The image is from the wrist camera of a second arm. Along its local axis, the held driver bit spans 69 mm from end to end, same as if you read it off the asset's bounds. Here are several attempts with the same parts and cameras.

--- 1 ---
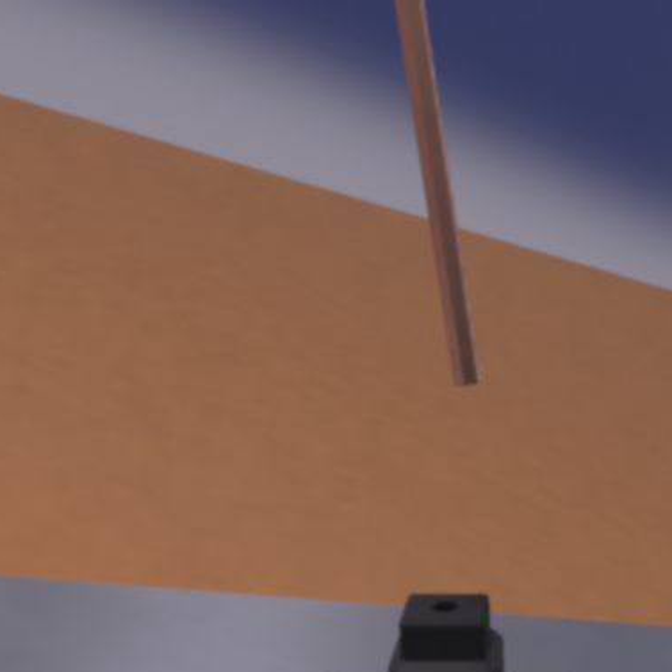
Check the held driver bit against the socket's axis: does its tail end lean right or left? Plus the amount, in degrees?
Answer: left, 7°
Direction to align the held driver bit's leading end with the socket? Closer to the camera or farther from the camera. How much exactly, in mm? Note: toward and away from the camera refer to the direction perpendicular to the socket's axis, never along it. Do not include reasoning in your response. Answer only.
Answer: farther, 0.6 mm

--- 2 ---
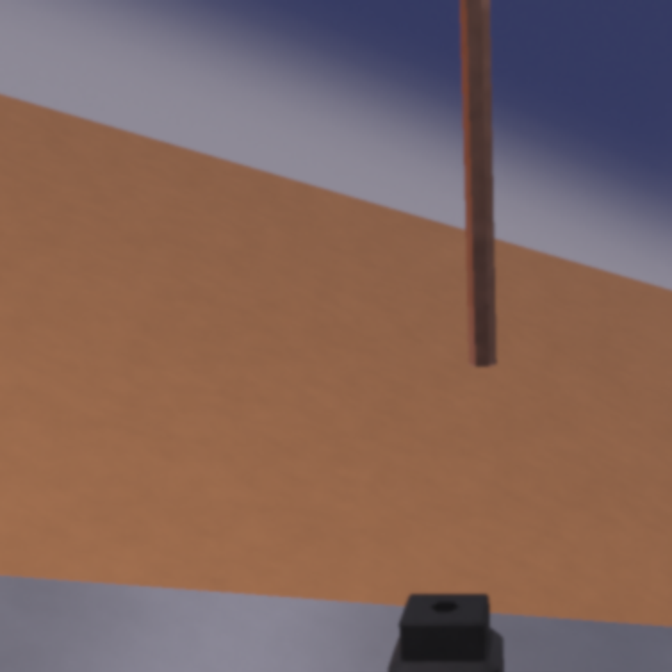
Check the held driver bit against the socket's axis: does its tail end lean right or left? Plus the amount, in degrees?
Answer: 0°
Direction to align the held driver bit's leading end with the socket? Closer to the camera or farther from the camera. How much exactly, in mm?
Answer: closer, 2.4 mm

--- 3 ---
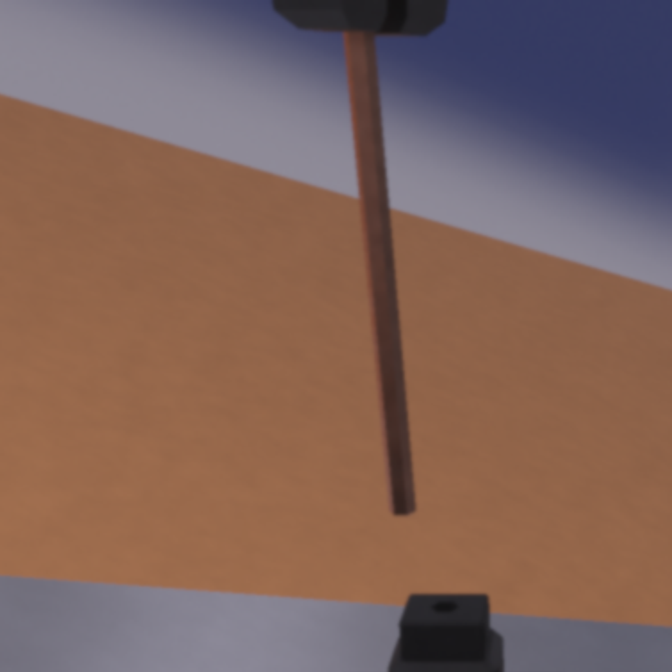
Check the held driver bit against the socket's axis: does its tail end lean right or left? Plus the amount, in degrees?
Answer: left, 2°
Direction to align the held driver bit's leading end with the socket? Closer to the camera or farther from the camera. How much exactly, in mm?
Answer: farther, 0.4 mm
